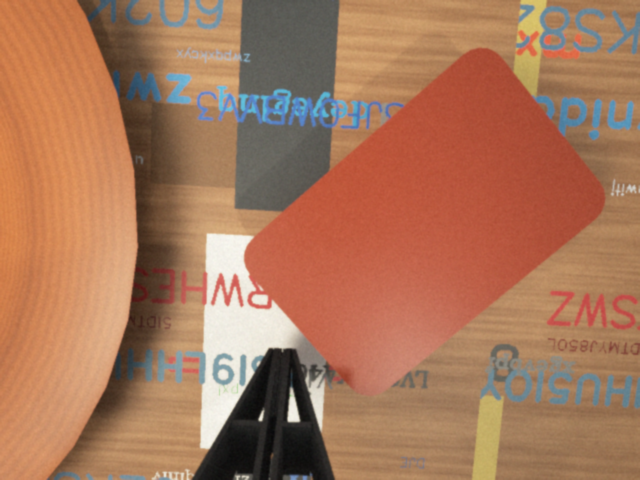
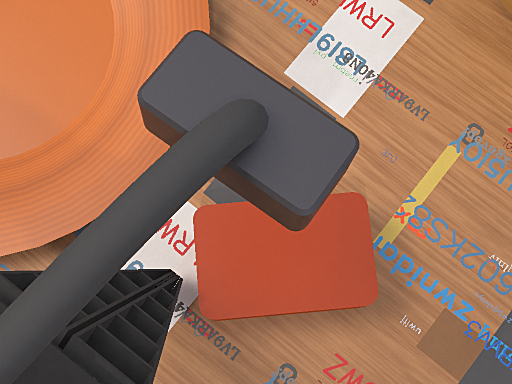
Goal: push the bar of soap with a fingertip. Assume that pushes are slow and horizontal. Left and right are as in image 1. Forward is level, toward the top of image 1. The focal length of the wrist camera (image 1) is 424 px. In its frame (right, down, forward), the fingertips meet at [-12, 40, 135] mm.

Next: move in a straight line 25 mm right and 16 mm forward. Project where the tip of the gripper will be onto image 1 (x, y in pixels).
[363, 316]

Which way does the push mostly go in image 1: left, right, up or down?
right

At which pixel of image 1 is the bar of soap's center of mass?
[412, 225]

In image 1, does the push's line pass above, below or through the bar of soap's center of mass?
Below it

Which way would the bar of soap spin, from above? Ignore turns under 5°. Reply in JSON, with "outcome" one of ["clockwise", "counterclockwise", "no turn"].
{"outcome": "counterclockwise"}
